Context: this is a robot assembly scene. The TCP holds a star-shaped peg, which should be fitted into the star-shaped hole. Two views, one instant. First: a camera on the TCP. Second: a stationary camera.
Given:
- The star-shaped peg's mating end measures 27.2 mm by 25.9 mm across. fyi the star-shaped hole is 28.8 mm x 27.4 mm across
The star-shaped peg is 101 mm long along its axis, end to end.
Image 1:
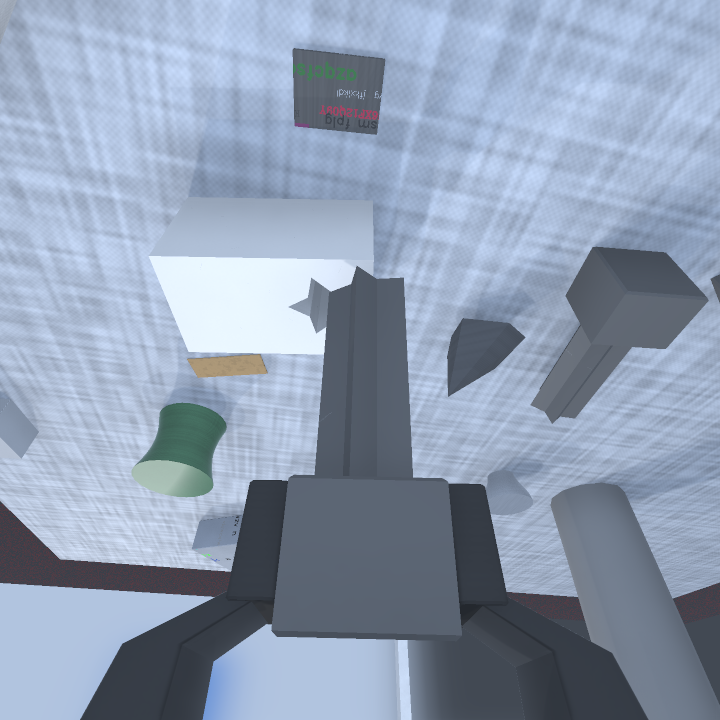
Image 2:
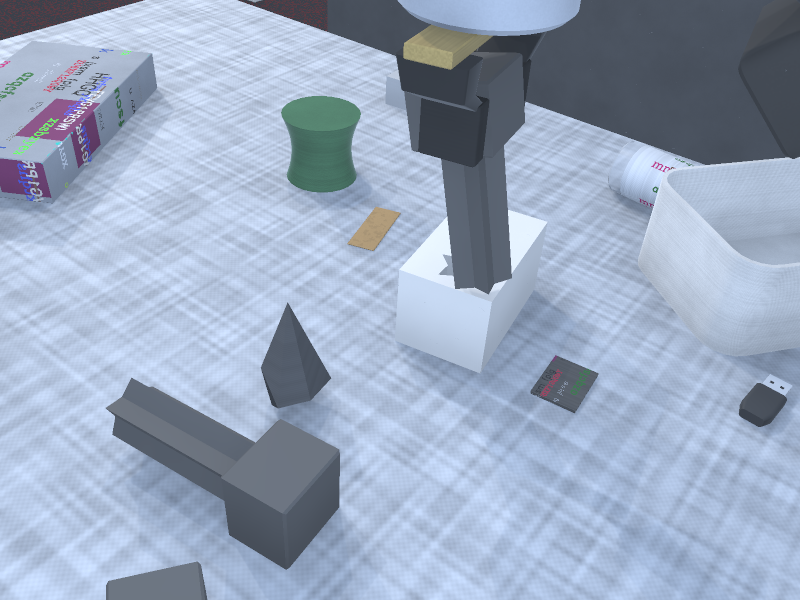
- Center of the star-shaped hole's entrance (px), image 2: [464, 267]
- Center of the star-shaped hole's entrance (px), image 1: [325, 307]
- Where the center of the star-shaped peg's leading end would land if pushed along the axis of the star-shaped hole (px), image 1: [369, 276]
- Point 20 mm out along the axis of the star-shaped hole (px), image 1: [321, 342]
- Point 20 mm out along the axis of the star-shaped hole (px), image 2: [468, 234]

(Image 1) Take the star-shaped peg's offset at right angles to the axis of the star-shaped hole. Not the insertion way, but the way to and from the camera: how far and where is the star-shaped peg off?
16.1 mm too close to the camera
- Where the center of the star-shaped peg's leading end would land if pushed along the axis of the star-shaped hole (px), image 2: [478, 295]
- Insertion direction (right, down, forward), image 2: [-0.05, 0.78, 0.63]
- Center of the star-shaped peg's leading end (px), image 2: [481, 278]
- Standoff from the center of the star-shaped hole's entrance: 9.9 mm

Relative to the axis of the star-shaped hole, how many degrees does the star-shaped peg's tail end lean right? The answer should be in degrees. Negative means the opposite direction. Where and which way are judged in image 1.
0

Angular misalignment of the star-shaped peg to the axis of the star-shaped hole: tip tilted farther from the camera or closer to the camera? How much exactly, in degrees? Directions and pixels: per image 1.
Closer, 12°

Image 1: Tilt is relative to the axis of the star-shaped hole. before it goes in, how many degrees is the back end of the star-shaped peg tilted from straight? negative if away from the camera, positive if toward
-12°
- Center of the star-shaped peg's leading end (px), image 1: [369, 293]
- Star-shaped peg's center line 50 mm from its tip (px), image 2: [473, 182]
